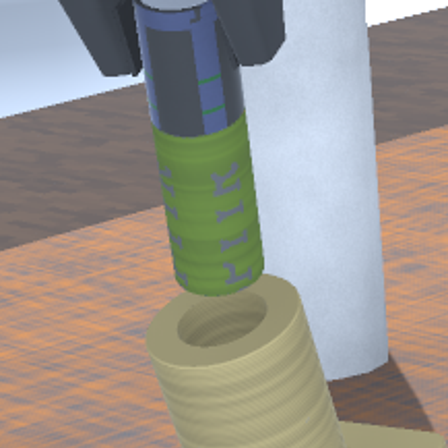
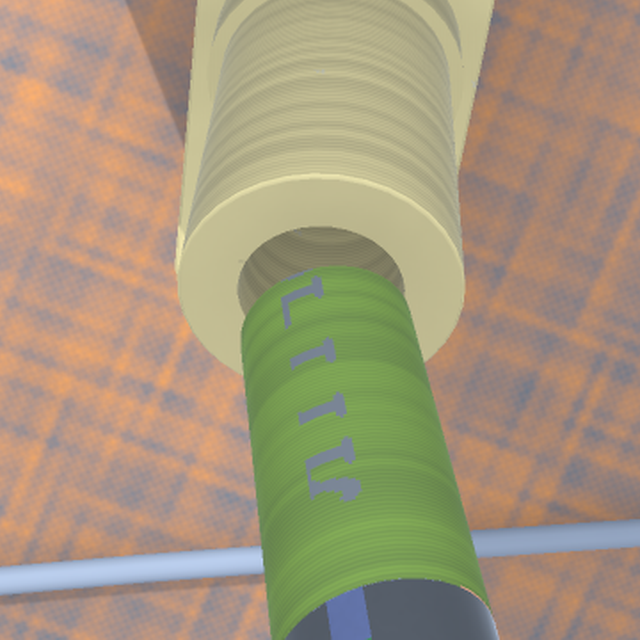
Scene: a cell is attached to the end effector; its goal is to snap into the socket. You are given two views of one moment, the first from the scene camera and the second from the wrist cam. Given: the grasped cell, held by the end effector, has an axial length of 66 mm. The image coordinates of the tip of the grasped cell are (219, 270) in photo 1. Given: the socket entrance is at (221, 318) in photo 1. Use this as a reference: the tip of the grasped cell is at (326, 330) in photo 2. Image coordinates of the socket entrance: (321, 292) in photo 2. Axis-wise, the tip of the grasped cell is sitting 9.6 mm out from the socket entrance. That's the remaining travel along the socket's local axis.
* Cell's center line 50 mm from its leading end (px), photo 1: (189, 55)
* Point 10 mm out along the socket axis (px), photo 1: (208, 278)
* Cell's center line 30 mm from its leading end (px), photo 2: (371, 571)
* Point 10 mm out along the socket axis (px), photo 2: (317, 355)
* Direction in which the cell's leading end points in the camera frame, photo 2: [-0.18, -0.48, 0.86]
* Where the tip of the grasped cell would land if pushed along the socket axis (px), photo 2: (329, 270)
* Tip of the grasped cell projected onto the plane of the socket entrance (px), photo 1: (232, 309)
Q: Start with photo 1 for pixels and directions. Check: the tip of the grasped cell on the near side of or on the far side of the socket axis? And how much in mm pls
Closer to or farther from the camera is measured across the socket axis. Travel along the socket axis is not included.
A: Far side, 2.2 mm
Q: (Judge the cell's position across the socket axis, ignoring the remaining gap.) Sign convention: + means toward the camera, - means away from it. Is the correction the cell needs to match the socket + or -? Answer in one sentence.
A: The correction is +.
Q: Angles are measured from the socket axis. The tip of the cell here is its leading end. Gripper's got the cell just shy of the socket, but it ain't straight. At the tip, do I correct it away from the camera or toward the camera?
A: Toward
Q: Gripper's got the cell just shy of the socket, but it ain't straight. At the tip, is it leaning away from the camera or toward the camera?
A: Away
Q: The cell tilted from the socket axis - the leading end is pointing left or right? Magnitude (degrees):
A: Left, 8.3°
